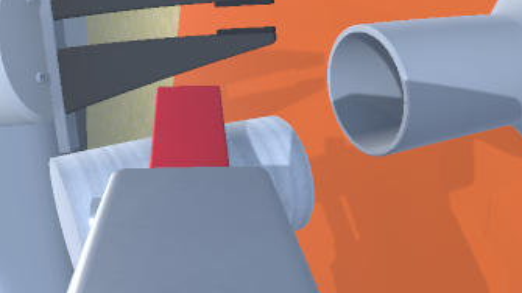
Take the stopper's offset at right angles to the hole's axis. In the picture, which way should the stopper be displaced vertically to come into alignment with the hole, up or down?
Up

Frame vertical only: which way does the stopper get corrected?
Toward the top

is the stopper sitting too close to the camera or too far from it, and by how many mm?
too far from the camera, 2.9 mm

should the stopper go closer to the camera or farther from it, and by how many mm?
closer to the camera, 2.9 mm
